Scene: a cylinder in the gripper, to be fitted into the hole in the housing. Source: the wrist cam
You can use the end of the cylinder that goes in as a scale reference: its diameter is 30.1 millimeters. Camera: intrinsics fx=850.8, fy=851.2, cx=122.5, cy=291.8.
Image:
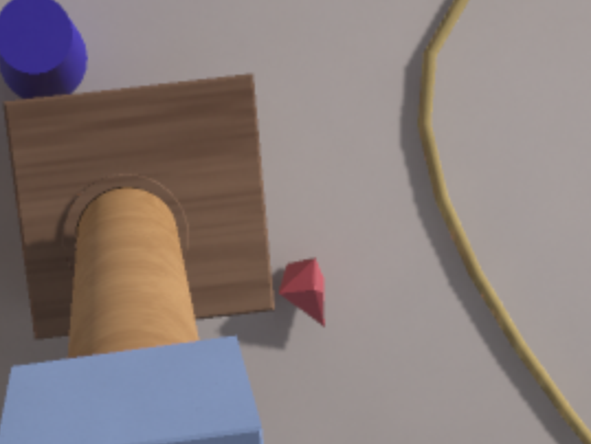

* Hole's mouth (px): (125, 237)
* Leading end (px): (127, 235)
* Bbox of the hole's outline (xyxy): [75, 186, 176, 287]
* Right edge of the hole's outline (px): (176, 237)
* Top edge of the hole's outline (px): (125, 186)
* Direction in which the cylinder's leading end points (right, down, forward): [-0.02, -0.44, 0.90]
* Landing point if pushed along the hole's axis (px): (126, 233)
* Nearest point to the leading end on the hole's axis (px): (127, 239)

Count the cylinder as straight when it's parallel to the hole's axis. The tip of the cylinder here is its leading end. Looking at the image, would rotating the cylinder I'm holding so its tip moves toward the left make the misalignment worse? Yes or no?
No

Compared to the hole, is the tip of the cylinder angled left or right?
Right.

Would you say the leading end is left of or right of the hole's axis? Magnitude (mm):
0 mm

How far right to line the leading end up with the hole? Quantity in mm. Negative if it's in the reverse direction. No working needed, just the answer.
0

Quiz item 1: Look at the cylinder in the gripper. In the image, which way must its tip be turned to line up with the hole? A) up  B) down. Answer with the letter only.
B

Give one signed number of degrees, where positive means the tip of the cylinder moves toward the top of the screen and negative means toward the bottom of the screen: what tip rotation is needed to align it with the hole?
-17.4
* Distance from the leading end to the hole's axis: 1 mm
